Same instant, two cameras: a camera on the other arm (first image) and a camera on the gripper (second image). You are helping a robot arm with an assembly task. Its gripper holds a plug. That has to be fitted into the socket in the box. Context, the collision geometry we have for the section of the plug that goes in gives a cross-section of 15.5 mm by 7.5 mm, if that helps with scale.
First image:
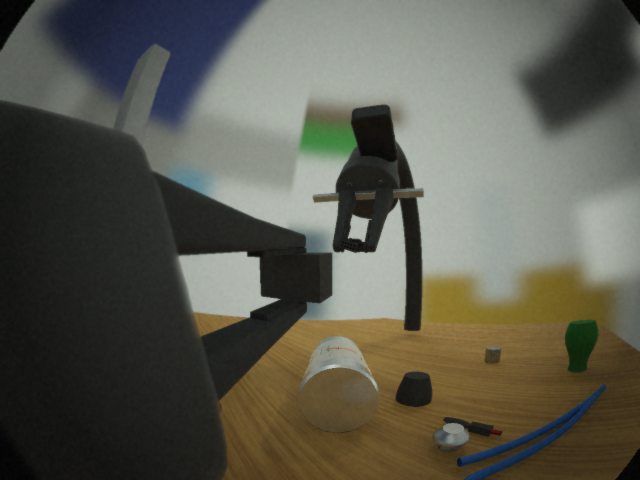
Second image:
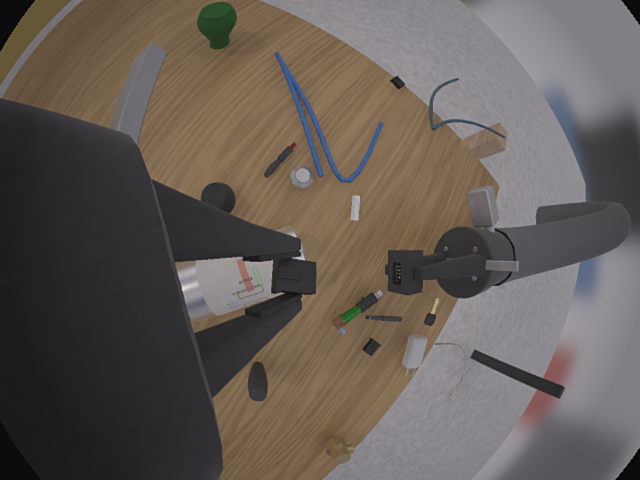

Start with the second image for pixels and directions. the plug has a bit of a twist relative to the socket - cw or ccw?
ccw
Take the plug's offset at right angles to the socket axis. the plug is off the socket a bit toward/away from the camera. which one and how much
toward, 13.8 mm
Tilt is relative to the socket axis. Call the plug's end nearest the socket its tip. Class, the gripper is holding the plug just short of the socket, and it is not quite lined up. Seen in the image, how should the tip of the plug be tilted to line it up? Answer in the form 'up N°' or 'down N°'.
up 10°
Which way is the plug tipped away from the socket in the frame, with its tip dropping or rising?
dropping
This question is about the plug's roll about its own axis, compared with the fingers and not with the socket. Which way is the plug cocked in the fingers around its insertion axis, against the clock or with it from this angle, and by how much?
Against the clock, 16°
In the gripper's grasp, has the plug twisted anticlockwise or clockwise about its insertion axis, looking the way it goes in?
Anticlockwise
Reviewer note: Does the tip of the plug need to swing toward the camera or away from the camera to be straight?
The tip needs to swing 2° toward the camera.
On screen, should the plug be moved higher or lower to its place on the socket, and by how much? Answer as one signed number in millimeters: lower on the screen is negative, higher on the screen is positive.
-2.4 mm
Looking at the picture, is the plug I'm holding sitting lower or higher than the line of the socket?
higher
